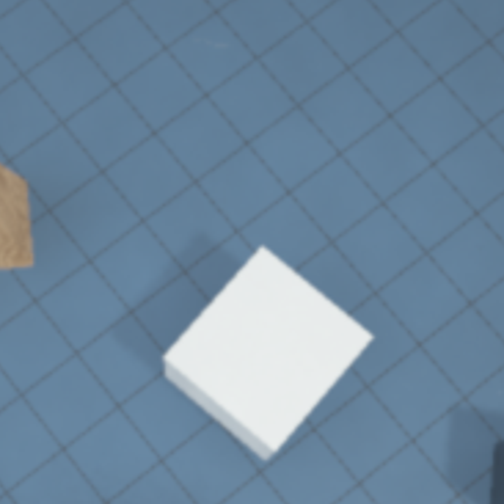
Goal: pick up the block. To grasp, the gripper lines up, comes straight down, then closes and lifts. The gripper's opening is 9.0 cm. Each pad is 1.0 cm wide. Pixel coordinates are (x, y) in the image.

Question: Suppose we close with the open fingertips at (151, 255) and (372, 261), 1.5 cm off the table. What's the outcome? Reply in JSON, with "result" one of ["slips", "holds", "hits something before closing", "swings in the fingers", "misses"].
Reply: {"result": "slips"}
